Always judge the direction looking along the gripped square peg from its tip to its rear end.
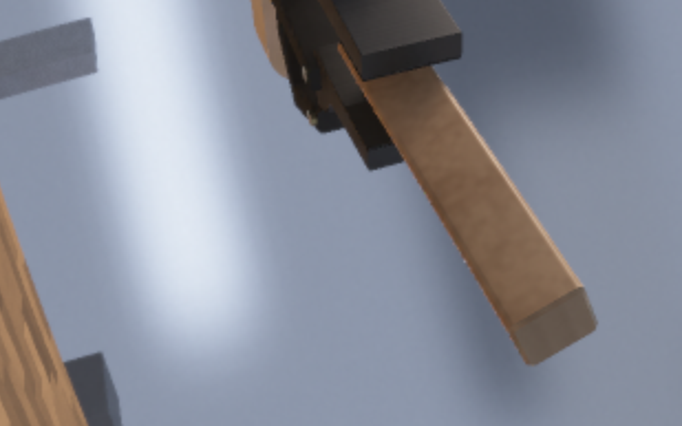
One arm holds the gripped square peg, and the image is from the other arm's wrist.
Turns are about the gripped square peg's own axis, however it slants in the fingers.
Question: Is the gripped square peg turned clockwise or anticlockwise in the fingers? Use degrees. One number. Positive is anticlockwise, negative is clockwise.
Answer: 20
